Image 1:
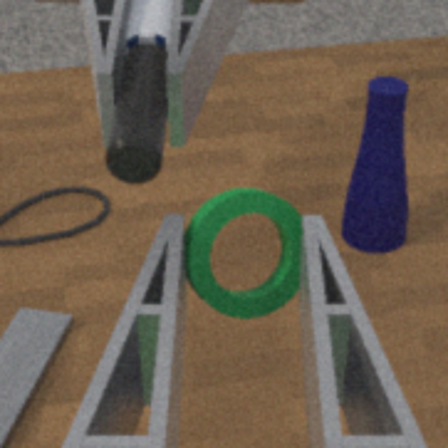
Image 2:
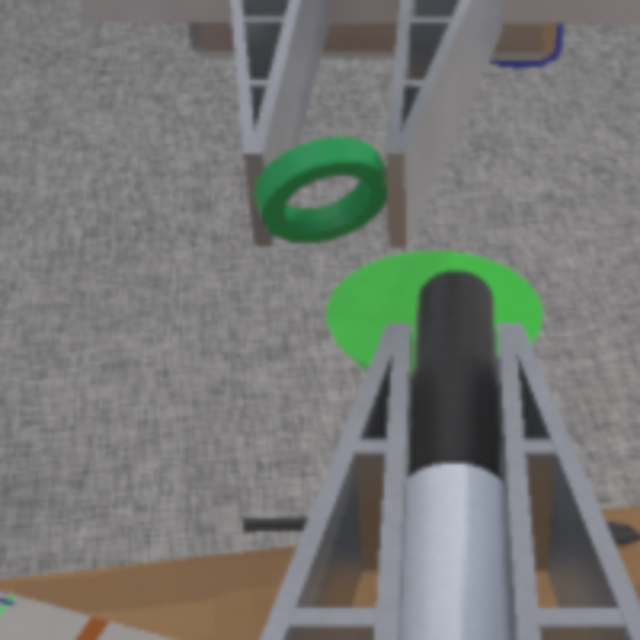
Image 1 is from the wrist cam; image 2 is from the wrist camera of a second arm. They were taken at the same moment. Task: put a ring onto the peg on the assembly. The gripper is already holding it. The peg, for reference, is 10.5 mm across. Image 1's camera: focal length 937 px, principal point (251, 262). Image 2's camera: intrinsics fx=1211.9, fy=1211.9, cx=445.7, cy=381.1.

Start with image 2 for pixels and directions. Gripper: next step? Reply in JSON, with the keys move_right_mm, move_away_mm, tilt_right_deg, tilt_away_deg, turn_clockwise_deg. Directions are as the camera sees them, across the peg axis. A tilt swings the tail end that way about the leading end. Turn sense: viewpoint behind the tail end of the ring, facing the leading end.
{"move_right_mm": 19.7, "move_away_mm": -2.4, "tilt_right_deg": 22, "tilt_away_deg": 24, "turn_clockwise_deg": 0}
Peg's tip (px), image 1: (133, 164)
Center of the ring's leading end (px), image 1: (241, 250)
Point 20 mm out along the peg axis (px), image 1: (122, 230)
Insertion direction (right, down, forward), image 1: [-0.01, -0.63, 0.78]
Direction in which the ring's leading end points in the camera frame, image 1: [-0.34, -0.21, 0.92]
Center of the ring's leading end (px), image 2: (327, 204)
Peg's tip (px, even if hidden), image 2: (455, 297)
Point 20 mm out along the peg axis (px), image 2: (456, 221)
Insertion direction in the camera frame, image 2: [-0.01, 0.62, -0.78]
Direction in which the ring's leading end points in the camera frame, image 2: [0.32, 0.85, -0.41]
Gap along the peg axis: 25 mm
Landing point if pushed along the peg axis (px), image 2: (311, 297)
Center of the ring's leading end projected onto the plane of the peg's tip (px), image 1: (241, 166)
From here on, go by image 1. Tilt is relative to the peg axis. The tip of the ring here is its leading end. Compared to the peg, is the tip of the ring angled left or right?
Left.
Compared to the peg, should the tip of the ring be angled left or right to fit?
Right.
